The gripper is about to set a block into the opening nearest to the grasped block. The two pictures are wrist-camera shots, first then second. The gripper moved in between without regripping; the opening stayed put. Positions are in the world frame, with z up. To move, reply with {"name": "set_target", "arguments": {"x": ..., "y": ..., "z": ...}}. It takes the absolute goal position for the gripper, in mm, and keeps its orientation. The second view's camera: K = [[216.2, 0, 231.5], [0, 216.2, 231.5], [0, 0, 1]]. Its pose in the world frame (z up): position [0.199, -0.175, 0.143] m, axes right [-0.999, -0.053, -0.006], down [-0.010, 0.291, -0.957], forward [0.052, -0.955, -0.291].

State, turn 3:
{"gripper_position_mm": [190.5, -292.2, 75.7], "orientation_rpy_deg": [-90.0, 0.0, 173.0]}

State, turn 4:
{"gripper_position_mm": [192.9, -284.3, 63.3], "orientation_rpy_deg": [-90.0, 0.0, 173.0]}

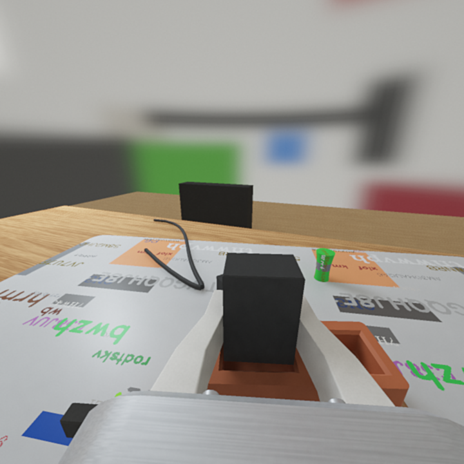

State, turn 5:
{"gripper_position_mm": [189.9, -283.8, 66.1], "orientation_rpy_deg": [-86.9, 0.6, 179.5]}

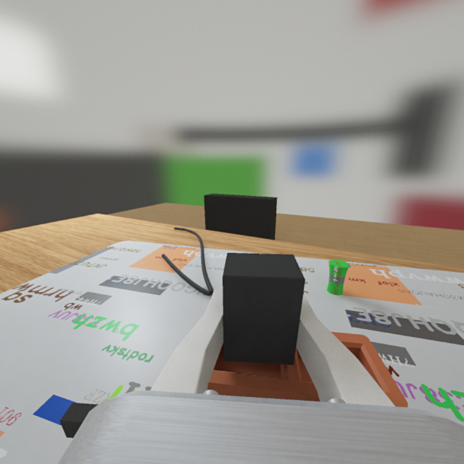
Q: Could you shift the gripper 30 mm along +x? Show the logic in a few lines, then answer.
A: Now at [189.9, -283.8, 66.1]
Move by [30.0, 0.0, 0.0]
x: 189.9 + 30.0 = 219.9
y: -283.8 + 0.0 = -283.8
z: 66.1 + 0.0 = 66.1
=> {"name": "set_target", "arguments": {"x": 219.9, "y": -283.8, "z": 66.1}}
